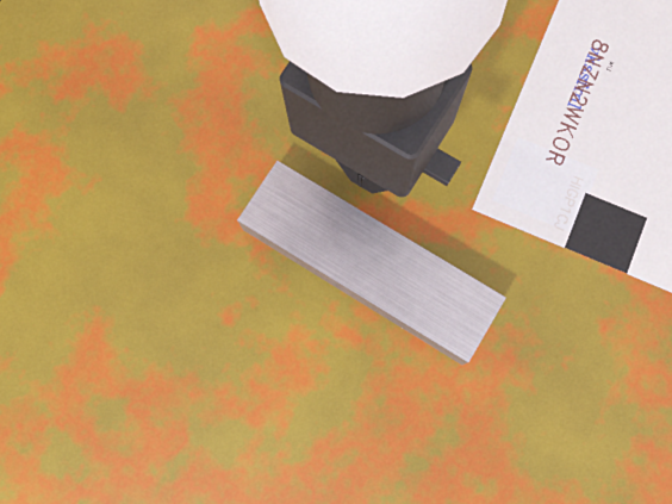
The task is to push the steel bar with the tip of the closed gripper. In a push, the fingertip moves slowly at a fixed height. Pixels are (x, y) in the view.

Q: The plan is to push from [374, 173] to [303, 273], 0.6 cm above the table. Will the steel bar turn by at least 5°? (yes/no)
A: yes
